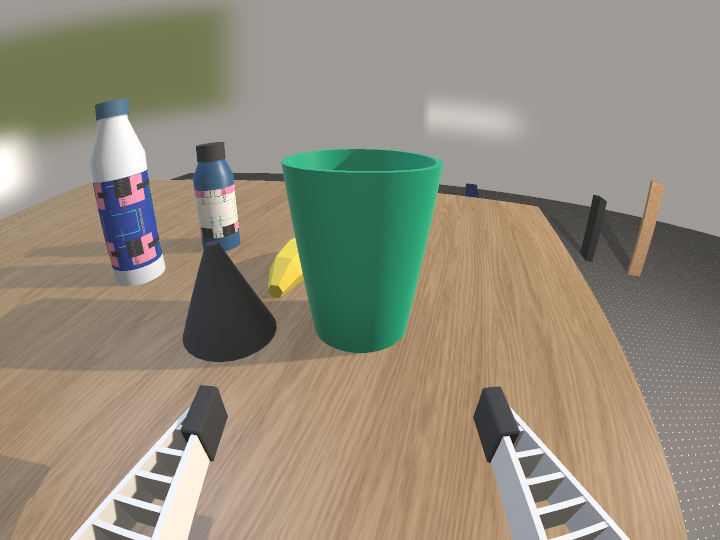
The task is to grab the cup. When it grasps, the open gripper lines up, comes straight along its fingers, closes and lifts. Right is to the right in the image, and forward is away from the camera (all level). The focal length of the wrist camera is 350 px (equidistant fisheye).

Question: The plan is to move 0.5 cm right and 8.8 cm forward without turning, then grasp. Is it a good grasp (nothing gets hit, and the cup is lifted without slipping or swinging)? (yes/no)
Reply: no

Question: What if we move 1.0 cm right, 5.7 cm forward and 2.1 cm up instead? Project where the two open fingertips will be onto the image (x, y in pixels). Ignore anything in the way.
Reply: [279, 264] and [472, 265]

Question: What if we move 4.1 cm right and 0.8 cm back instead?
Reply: [354, 430] and [592, 406]
